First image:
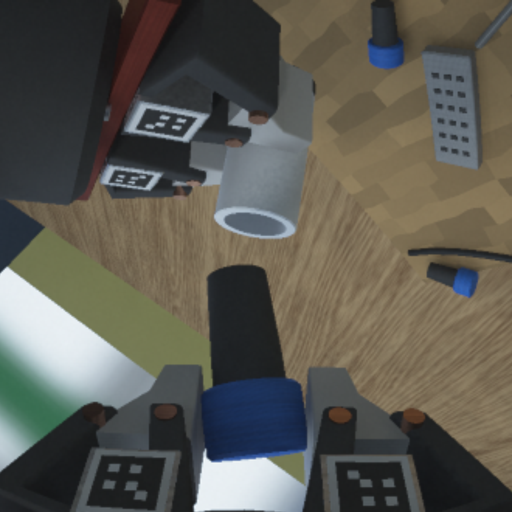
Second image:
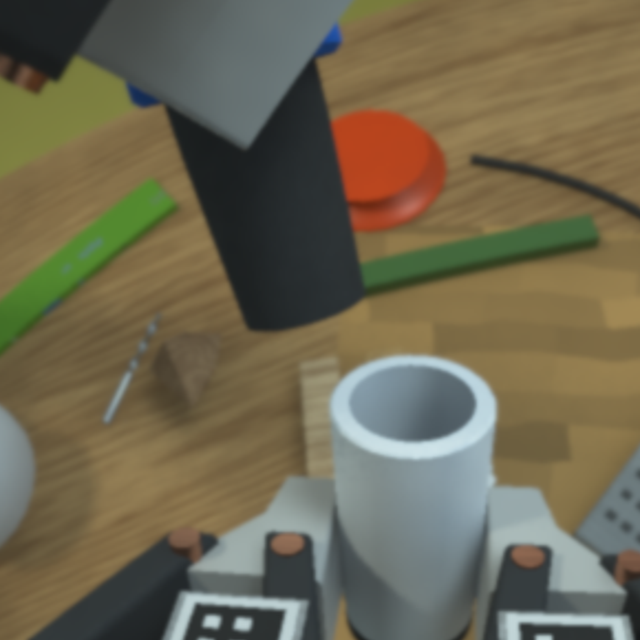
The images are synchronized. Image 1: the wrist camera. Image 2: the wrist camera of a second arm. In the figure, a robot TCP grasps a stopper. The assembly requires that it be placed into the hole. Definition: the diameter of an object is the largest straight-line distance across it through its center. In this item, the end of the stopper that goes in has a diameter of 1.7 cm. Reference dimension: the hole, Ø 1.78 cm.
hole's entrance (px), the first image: [255, 224]
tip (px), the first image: [236, 276]
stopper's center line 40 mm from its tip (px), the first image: [256, 439]
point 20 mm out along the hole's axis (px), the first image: [243, 293]
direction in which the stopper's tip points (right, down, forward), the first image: [-0.11, -0.97, 0.20]
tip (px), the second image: [305, 307]
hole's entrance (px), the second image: [412, 401]
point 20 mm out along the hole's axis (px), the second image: [413, 273]
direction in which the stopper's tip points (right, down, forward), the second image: [0.24, 0.82, 0.51]
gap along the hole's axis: 19.2 mm
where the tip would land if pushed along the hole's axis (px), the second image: [316, 431]
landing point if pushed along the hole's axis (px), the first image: [248, 204]

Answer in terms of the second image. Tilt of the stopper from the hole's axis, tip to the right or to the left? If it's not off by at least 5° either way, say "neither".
right

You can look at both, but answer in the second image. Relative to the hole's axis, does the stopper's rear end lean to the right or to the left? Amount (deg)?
left, 11.8°

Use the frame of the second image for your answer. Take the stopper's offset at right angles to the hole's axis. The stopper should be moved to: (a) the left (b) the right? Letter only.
b

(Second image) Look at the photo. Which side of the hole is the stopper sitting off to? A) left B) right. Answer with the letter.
A

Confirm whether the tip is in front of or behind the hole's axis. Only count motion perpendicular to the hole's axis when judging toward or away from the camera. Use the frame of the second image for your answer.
in front

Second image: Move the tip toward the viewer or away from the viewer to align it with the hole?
away

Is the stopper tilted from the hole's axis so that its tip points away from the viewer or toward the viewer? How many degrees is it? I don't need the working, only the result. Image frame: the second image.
toward, 13.5°

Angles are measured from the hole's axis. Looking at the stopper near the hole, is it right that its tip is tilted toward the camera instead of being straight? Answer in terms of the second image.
Yes

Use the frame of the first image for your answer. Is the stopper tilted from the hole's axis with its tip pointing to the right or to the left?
left

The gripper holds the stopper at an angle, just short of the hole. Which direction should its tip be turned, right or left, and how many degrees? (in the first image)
Right, 15.7 degrees
